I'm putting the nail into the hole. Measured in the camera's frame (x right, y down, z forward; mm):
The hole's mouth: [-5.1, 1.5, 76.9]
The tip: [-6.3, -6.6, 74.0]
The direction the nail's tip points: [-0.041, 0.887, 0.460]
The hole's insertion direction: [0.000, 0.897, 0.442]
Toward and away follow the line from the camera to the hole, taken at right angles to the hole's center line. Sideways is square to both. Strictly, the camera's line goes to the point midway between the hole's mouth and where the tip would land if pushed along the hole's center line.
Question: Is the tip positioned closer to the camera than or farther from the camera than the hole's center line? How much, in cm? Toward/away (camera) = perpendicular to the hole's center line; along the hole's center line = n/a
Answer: Farther, 0.1 cm
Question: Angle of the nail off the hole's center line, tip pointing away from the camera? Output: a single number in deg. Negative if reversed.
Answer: 1
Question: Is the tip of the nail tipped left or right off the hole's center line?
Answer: Left
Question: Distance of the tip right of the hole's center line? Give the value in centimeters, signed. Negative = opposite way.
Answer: -0.1
